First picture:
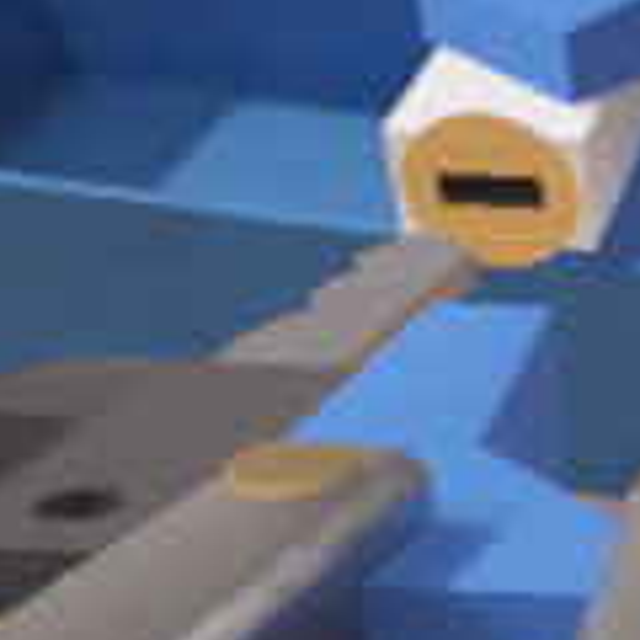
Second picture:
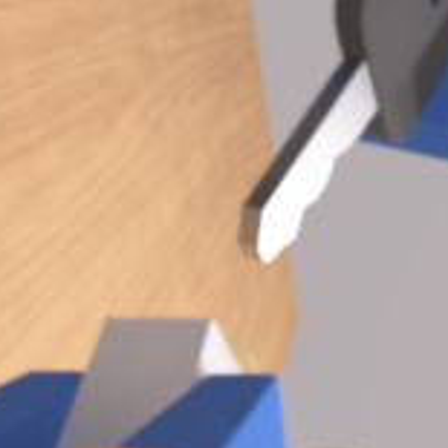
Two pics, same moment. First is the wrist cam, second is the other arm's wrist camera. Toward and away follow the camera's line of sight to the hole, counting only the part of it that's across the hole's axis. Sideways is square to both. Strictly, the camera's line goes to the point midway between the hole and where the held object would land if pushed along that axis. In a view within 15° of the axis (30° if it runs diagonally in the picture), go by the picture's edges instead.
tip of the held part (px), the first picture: (431, 251)
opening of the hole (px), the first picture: (491, 190)
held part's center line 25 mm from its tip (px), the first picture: (294, 365)
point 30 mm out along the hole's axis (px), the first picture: (366, 408)
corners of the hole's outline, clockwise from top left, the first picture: (435, 171), (541, 177), (545, 209), (440, 203)
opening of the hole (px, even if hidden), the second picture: (187, 363)
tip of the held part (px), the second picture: (251, 252)
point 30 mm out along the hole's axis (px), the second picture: (250, 158)
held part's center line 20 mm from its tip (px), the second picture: (329, 133)
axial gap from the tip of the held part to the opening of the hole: 15.0 mm
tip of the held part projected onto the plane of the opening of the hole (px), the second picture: (219, 362)
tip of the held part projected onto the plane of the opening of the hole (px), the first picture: (489, 154)

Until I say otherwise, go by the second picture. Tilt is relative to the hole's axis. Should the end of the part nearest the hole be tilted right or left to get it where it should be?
right

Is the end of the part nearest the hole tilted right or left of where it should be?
left

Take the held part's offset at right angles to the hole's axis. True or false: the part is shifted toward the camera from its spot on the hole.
True
